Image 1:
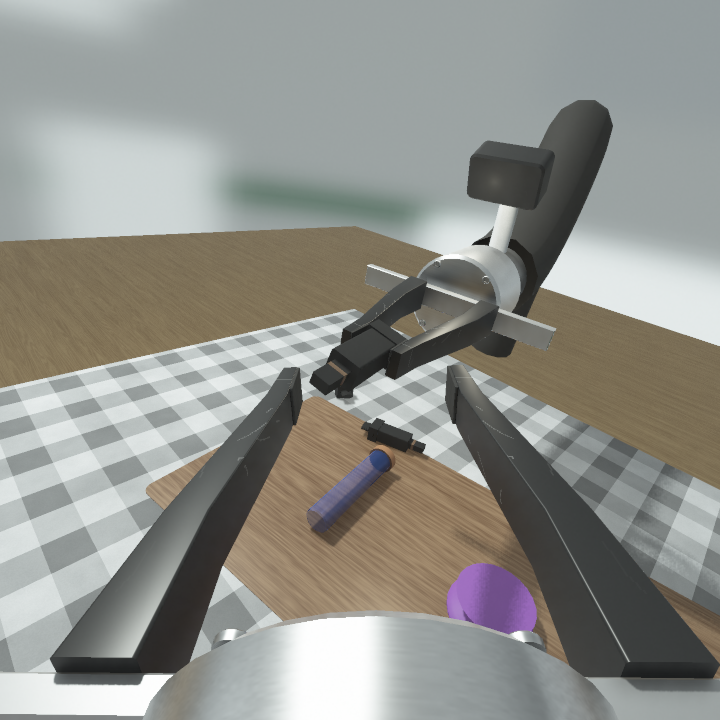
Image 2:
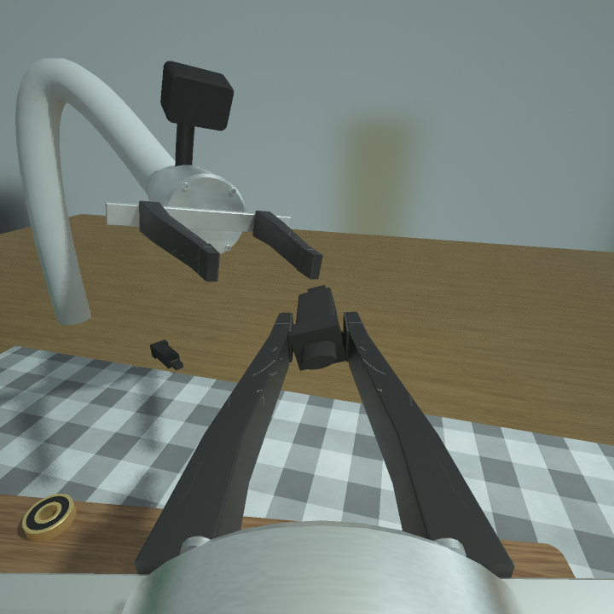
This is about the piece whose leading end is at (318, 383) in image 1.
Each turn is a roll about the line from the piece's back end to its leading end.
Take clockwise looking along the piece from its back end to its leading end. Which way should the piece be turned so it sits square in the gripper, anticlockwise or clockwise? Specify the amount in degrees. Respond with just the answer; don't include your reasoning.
13.8 degrees clockwise

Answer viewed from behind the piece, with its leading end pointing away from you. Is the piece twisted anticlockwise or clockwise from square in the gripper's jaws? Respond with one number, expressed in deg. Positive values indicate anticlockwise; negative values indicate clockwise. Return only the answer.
+13.8
